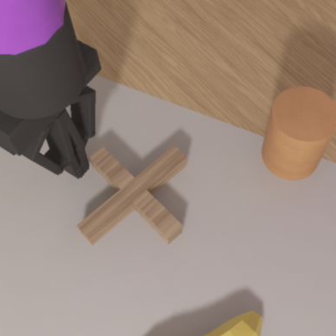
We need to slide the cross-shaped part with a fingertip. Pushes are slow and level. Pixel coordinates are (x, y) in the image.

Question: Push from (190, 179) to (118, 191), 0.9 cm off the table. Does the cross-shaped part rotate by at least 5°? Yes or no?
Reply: Yes
